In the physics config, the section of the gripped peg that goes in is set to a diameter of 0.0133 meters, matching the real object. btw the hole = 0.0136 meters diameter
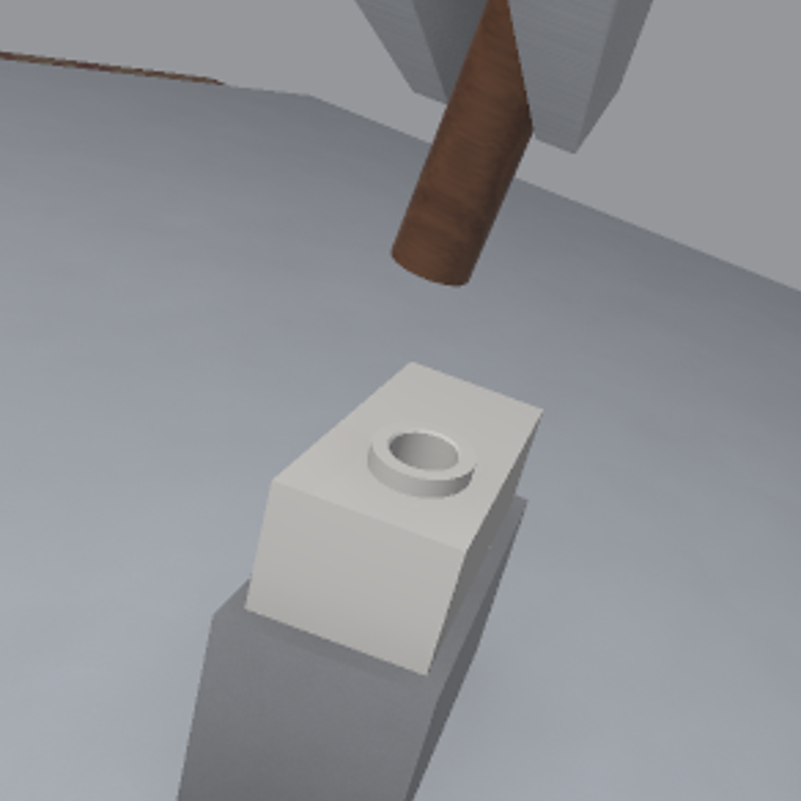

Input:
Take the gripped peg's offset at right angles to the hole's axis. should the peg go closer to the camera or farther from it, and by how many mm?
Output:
farther from the camera, 11.1 mm
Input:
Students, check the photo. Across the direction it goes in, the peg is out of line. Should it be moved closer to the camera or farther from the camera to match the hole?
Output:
Farther
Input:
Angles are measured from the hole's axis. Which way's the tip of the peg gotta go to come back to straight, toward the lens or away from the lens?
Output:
Toward
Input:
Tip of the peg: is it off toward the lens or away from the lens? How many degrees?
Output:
Away from the lens, 2.8°
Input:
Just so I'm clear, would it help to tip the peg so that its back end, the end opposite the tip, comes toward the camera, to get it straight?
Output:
No
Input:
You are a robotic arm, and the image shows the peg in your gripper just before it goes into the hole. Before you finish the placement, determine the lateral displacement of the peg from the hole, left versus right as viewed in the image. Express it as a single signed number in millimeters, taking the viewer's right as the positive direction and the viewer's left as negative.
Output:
-7.6 mm
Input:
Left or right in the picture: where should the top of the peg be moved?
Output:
Left
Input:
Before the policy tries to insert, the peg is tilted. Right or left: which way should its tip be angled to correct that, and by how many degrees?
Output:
Right, 6.8 degrees
